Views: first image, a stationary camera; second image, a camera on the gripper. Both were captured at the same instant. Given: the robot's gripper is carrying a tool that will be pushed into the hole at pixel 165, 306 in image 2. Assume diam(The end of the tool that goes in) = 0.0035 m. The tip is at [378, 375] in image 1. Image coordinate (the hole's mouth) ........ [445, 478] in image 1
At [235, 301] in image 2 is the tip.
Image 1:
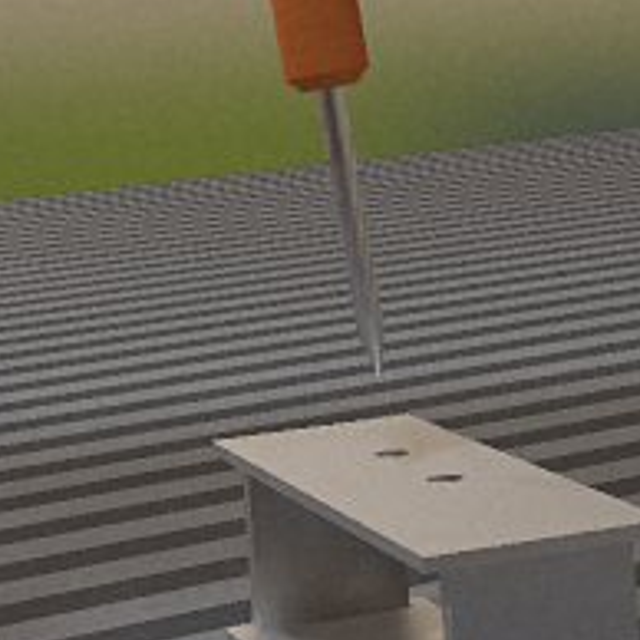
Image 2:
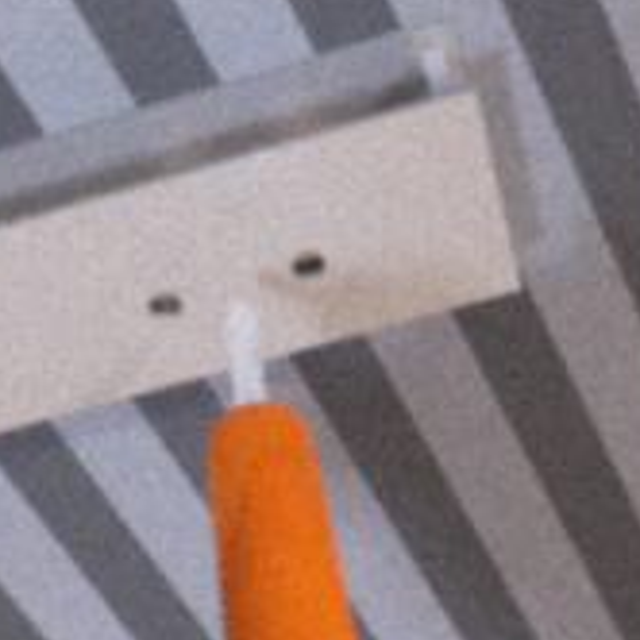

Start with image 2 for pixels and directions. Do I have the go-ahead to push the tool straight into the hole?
Not yet. Swing the tool's back end 3° left and 6° to the far side, pivoting on its tip. Shift the tool 9 mm left and 8 mm to the far side. Then guide it straight in.
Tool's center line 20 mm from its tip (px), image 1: [352, 220]
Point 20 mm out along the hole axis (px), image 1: [434, 317]
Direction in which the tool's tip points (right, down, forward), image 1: [0.17, 0.98, -0.07]
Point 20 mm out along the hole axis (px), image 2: [160, 384]
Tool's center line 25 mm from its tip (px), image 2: [249, 389]
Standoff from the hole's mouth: 12 mm
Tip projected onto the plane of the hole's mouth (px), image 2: [235, 258]
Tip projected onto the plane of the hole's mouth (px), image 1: [385, 468]
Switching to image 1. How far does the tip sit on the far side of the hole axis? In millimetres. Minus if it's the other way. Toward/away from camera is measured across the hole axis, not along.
9
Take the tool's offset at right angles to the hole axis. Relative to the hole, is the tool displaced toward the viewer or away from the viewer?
Away from the viewer
